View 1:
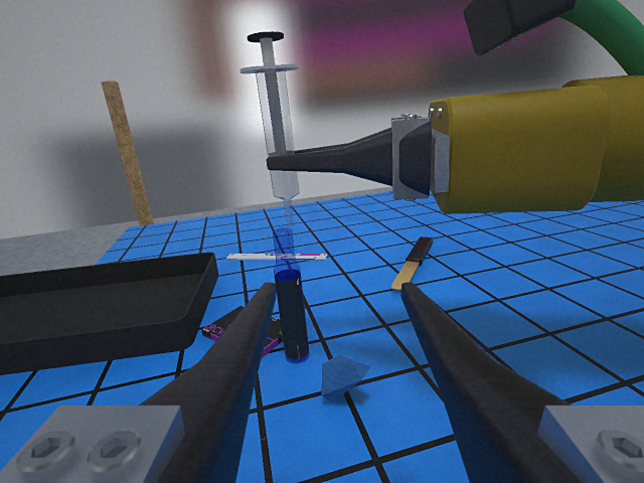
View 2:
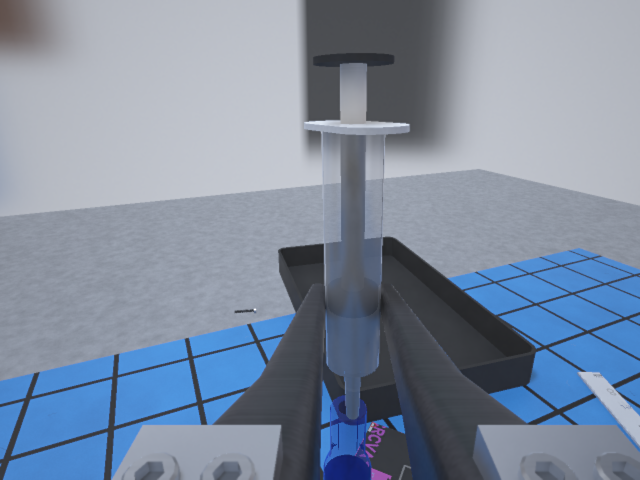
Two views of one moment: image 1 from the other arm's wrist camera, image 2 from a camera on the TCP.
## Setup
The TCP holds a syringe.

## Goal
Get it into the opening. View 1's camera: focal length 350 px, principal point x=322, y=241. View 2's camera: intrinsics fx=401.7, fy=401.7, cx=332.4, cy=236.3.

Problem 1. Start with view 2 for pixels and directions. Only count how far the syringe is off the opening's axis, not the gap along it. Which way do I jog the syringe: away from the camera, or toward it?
away
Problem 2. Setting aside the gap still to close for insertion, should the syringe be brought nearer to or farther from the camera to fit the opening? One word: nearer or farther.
farther
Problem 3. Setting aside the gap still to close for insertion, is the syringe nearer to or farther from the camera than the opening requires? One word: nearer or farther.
nearer
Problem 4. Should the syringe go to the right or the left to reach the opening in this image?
The left
